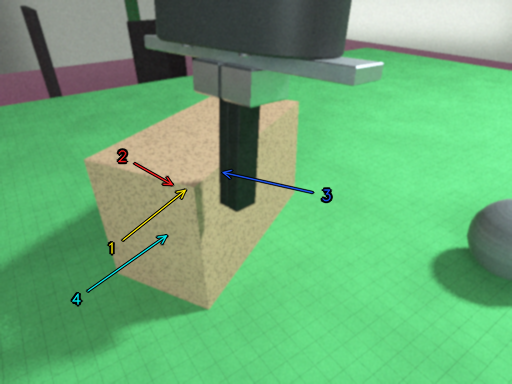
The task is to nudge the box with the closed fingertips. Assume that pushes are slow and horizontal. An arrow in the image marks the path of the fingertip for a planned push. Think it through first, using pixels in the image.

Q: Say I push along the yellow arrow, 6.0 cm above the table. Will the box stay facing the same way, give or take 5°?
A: Center of mass: (215, 180)
Path: (122, 240) to (185, 190)
Looking along the push, its line passes 0.2 cm right of the center of mass.
That leaves almost no lever to turn it.
Answer: Yes.
